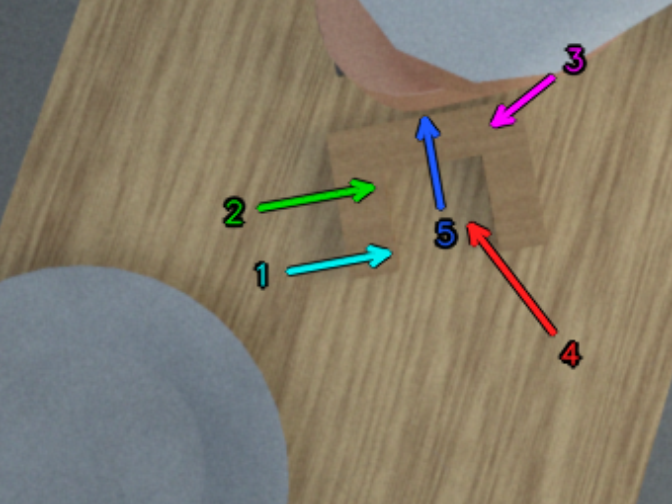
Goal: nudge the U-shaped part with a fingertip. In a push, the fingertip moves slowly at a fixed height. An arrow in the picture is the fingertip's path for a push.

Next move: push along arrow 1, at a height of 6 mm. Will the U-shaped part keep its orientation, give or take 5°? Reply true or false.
false

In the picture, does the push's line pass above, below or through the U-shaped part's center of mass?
Below it

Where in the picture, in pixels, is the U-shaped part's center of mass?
[434, 175]

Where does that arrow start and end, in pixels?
From [289, 271] to [386, 253]
